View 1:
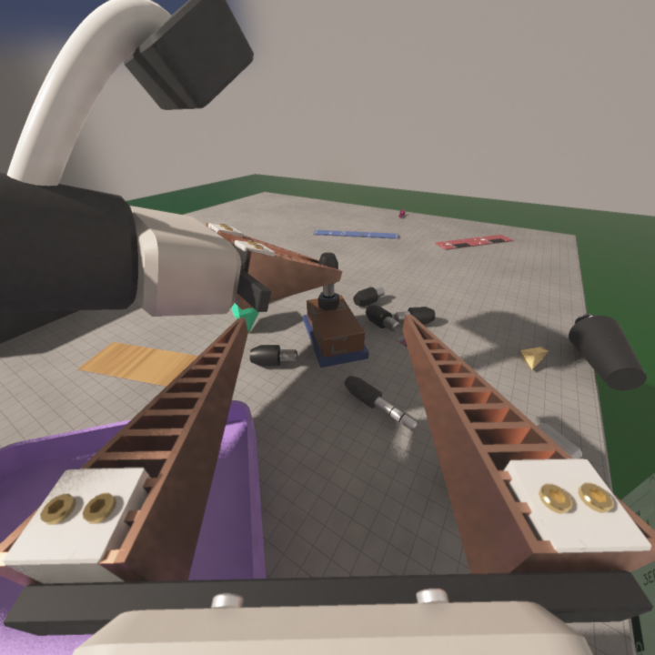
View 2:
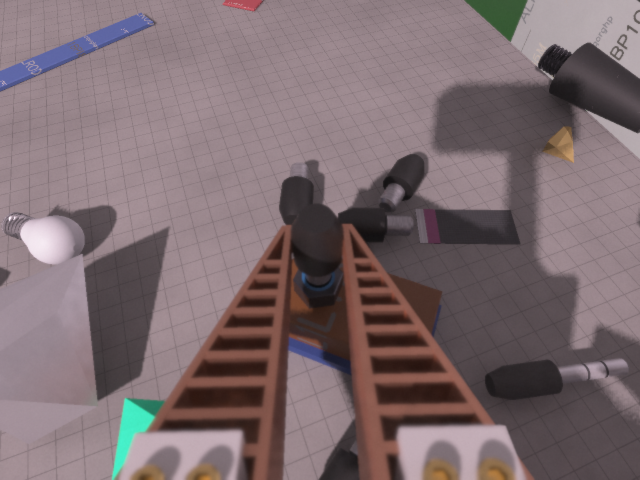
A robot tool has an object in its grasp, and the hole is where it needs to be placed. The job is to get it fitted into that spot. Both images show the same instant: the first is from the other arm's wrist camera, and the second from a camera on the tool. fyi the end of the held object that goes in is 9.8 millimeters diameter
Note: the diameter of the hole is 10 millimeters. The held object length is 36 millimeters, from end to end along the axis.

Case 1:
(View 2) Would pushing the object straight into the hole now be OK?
Yes. It's lined up and straight, so guide it straight in.

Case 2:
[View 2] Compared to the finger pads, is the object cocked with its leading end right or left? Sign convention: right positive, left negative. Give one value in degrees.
0.4
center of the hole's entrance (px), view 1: [328, 295]
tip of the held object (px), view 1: [328, 294]
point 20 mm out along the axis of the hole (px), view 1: [328, 274]
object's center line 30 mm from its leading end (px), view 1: [328, 261]
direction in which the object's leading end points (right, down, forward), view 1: [0.01, 0.81, 0.58]
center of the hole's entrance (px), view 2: [318, 276]
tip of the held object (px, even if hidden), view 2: [318, 274]
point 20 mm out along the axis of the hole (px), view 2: [317, 247]
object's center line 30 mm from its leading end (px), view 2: [316, 228]
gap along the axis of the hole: 1.0 mm
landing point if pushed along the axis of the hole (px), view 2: [318, 276]
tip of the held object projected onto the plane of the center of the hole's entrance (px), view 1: [328, 295]
